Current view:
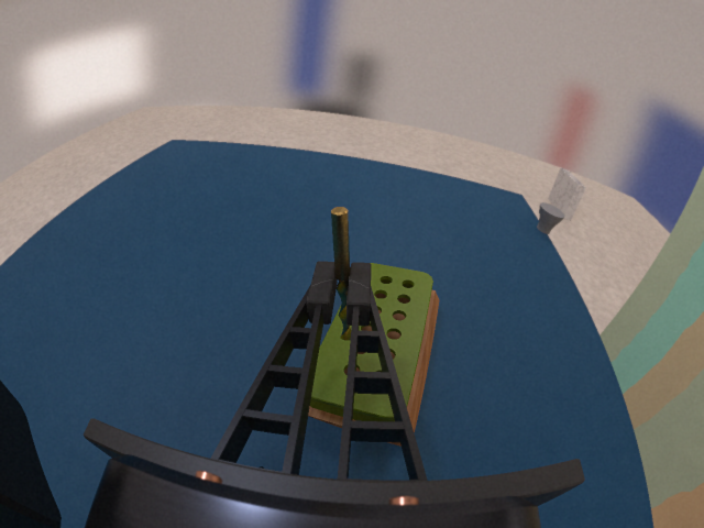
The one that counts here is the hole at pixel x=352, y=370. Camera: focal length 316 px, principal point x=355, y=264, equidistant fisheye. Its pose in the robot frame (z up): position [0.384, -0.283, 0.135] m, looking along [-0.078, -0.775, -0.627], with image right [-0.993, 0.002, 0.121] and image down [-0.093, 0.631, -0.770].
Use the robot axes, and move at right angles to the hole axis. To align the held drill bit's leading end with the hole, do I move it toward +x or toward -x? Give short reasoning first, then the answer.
Move to the right ≈ 1.9 mm, along [-0.99, -0.04, 0.13]
Move away from the viewer ≈ -8.7 mm, along [0.03, -1.00, -0.05]
x: 1.9 × -0.99 + -8.7 × 0.03 = -2.1 mm
Answer: -x

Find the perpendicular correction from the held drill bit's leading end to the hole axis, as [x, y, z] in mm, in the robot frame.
[-2.1, 8.6, 0.6]

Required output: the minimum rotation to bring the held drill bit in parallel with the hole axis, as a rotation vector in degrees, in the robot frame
[-1, -1, 0]

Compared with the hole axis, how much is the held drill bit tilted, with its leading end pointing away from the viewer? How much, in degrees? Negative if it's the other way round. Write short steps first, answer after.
If it were straight, the held drill bit would be seen about 40° from end-on
It's seen about 41° from end-on
Its rear end leans 41 - 40 = 1° away from the viewer, so its leading end points toward the viewer
Answer: -1

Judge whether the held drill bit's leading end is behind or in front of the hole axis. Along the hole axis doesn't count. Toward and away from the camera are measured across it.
behind

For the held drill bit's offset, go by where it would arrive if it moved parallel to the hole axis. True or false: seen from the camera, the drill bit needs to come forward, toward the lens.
True

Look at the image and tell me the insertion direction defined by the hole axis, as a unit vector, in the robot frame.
[-0.13, 0.04, -0.99]

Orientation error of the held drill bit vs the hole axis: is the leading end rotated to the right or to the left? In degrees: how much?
right, 1°

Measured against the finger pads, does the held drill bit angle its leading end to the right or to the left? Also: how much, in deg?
right, 1°

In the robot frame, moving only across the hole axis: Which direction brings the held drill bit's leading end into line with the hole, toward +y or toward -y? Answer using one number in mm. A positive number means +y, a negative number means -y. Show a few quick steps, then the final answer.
Move to the right ≈ 1.9 mm, along [-0.99, -0.04, 0.13]
Move away from the viewer ≈ -8.7 mm, along [0.03, -1.00, -0.05]
y: 1.9 × -0.04 + -8.7 × -1.0 = 8.6 mm
Answer: +8.6

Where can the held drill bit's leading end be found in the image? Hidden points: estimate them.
x=346, y=338

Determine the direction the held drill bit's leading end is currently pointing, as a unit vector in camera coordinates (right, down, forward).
[0.02, 0.81, 0.58]

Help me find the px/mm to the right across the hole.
2.3

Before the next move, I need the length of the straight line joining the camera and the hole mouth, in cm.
13.8 cm

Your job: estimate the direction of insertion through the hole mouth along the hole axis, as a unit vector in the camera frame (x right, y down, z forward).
[0.01, 0.80, 0.60]

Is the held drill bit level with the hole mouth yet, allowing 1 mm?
no

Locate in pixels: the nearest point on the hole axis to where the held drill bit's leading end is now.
x=351, y=354

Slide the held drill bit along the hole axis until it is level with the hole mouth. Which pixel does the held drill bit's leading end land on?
x=347, y=354
